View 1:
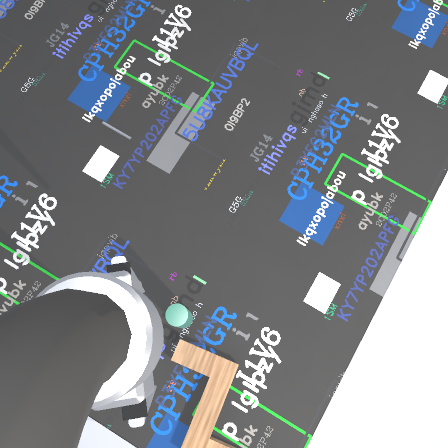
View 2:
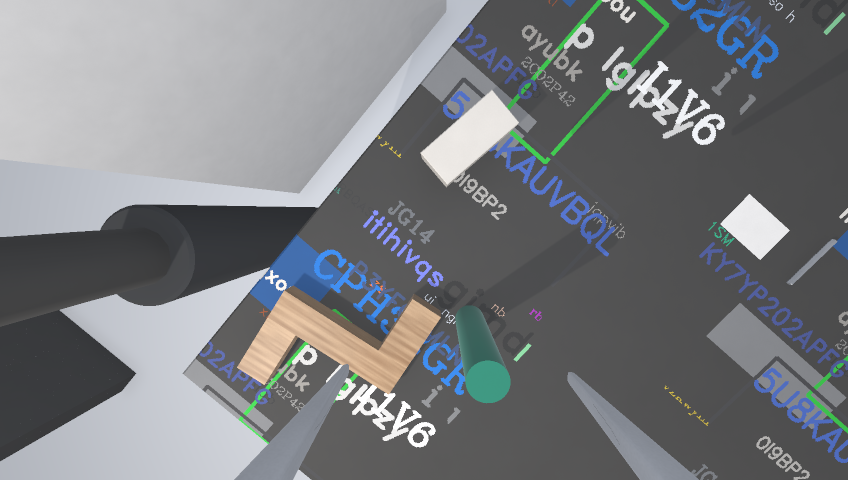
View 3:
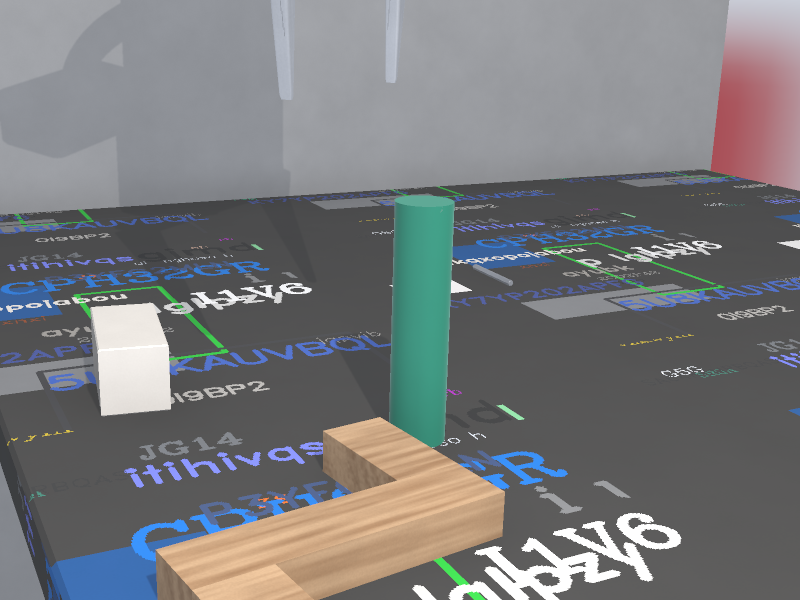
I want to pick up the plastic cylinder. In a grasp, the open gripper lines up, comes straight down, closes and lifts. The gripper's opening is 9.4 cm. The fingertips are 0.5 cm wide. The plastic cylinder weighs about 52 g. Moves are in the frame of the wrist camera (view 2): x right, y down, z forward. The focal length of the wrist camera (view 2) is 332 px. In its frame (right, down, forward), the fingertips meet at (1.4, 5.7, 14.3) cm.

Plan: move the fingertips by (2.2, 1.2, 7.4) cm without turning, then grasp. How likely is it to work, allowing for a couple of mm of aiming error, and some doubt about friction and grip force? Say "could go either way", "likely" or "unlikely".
unlikely

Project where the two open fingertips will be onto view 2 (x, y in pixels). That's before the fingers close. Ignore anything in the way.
(407, 343) and (552, 348)
